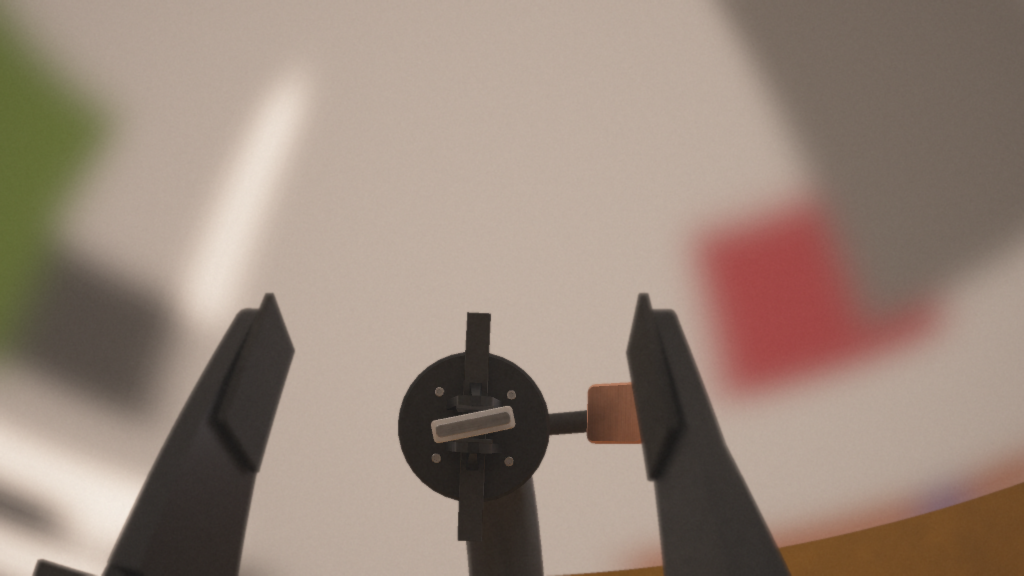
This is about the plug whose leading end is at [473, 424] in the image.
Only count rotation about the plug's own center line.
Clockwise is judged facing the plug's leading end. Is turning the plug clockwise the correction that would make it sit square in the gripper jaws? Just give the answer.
yes

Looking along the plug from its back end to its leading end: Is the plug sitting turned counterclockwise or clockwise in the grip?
clockwise
